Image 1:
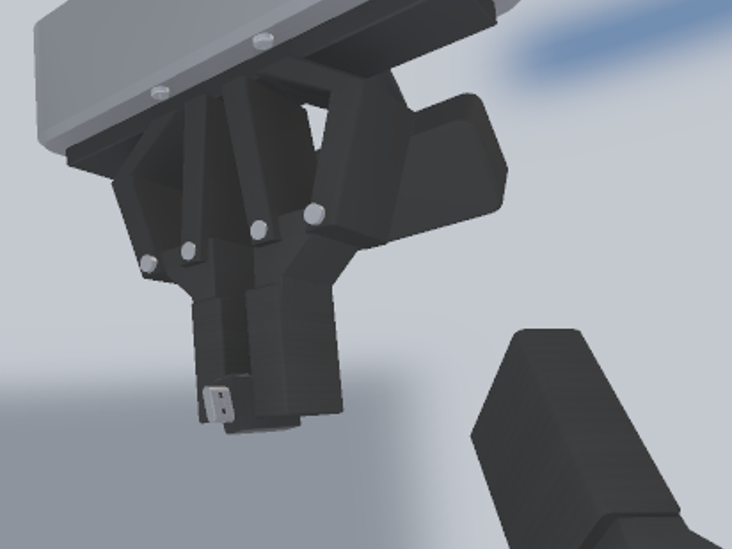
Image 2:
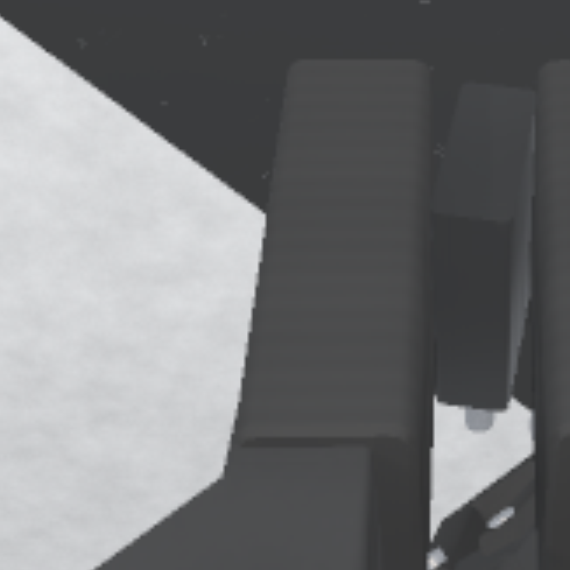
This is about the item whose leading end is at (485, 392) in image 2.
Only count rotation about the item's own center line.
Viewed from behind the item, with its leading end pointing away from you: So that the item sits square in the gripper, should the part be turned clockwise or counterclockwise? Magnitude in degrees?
9.6 degrees counterclockwise
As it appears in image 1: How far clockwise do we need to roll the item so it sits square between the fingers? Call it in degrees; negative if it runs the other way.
+9.6
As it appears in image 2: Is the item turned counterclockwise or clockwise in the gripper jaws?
Clockwise
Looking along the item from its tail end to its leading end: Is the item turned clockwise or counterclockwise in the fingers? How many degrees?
9.6 degrees clockwise
